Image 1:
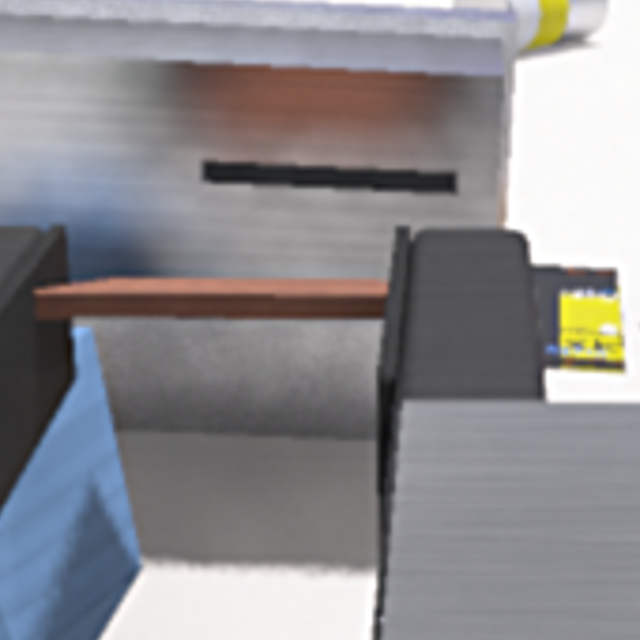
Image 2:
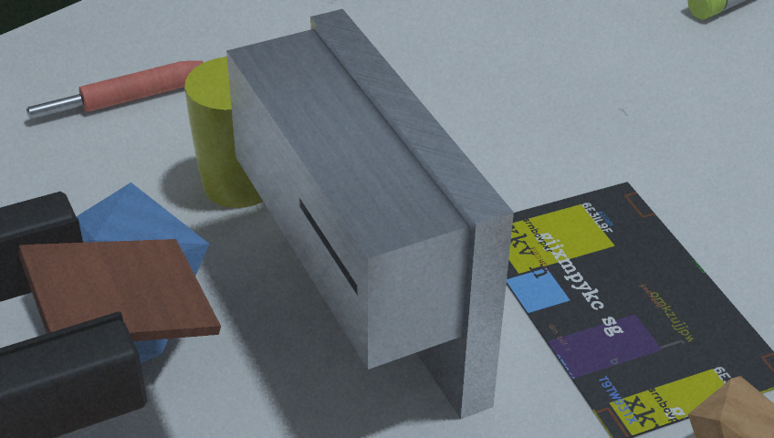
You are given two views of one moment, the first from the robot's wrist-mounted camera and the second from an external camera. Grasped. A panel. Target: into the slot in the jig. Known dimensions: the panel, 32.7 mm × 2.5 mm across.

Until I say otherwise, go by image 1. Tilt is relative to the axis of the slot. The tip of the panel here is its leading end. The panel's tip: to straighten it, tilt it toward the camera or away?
Toward, by 16°.
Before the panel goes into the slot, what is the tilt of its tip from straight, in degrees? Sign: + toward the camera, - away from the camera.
-16°
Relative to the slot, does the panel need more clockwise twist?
Yes.
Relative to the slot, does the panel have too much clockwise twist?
No.
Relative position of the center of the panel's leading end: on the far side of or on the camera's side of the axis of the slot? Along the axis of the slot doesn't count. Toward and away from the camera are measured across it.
Far side
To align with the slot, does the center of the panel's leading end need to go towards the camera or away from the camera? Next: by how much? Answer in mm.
Towards, 6.0 mm
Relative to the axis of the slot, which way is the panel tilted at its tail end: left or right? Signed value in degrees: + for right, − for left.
-6
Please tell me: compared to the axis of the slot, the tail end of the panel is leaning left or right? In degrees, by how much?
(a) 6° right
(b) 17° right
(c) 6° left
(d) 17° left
c
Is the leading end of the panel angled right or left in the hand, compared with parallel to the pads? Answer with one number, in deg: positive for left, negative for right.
-1
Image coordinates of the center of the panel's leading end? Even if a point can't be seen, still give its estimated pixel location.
[263, 289]
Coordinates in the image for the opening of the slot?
[329, 177]
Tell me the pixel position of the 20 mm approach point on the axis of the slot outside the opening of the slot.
[316, 223]
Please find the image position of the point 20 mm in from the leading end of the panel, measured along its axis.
[238, 297]
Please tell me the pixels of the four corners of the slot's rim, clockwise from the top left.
[201, 160], [457, 172], [456, 194], [201, 183]
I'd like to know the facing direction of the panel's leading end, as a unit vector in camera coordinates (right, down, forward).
[0.00, -0.02, 1.00]
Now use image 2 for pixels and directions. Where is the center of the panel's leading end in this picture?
[197, 285]
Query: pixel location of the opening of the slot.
[327, 244]
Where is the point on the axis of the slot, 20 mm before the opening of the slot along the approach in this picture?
[246, 270]
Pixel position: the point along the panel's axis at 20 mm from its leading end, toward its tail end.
[111, 289]
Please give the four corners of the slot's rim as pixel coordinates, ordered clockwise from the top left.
[299, 197], [357, 285], [357, 295], [299, 207]
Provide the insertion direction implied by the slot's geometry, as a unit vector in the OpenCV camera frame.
[0.90, -0.28, 0.33]
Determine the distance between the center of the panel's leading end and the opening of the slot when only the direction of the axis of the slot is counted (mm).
30.4 mm
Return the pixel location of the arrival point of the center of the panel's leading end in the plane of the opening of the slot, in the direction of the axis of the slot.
[319, 246]
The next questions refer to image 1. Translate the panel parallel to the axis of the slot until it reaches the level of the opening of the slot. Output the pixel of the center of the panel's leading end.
[290, 211]
